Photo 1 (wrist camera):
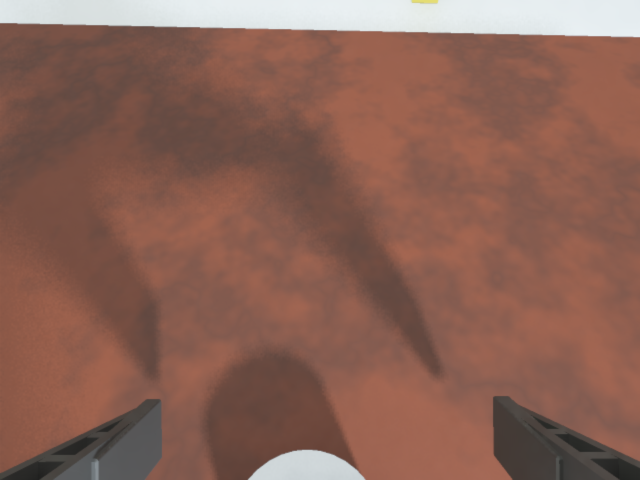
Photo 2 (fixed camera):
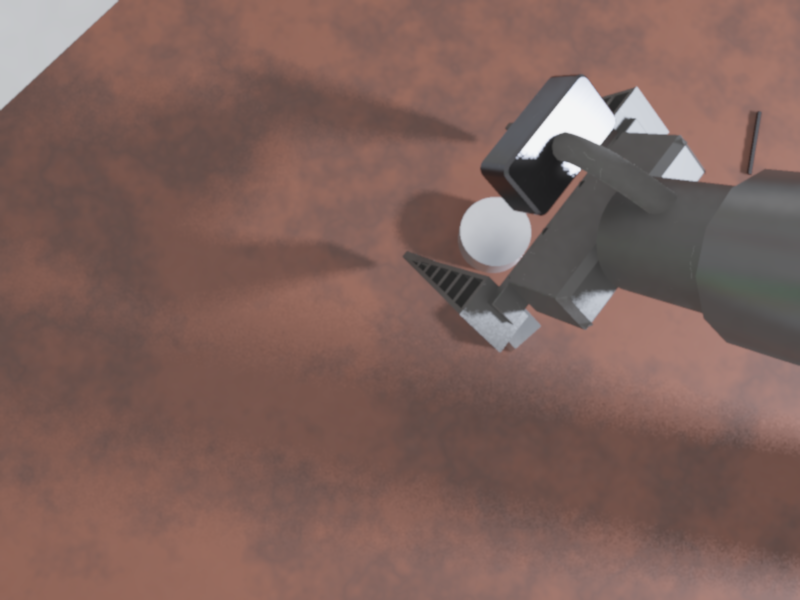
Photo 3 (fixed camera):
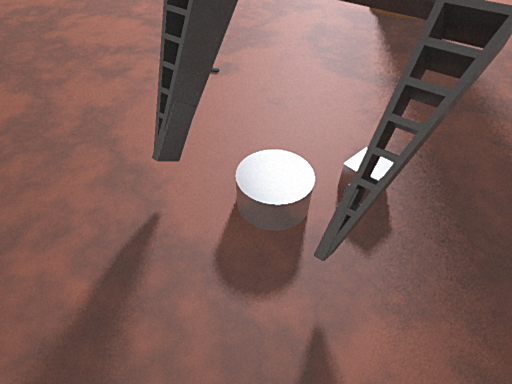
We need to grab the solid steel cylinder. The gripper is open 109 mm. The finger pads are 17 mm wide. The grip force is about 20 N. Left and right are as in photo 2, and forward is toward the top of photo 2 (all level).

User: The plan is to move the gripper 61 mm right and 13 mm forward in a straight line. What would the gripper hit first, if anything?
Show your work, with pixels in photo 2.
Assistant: Path of the gripper's tip: [464, 197] to [554, 179]
Height above the table: 24 mm to 24 mm
After 33 mm, a finger hits the solid steel cylinder at [474, 259].
Answer: The solid steel cylinder
